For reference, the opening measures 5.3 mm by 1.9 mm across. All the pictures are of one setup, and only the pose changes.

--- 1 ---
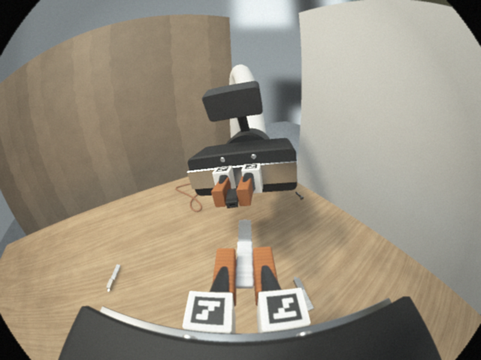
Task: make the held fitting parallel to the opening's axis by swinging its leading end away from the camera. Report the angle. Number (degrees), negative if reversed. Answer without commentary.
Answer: 1
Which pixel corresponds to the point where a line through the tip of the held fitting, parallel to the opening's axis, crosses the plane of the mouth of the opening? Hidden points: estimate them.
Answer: [244, 208]
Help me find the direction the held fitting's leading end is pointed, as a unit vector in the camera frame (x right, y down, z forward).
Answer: [0.01, -0.44, 0.90]

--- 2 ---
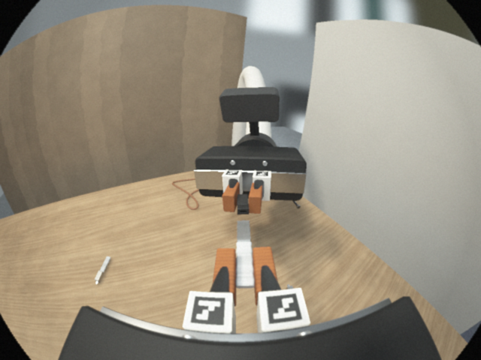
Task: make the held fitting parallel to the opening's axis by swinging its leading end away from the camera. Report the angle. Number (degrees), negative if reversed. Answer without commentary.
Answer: 0
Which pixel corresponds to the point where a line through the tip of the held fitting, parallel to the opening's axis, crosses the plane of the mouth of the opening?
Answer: [243, 211]
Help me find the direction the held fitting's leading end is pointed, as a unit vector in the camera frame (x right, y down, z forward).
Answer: [-0.02, -0.42, 0.91]

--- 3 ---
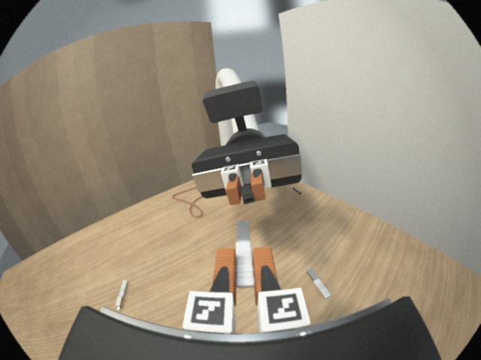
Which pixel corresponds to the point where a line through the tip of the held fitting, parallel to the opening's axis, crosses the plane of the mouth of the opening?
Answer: [239, 208]
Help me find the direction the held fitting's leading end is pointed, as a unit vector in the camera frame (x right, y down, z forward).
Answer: [-0.03, -0.41, 0.91]
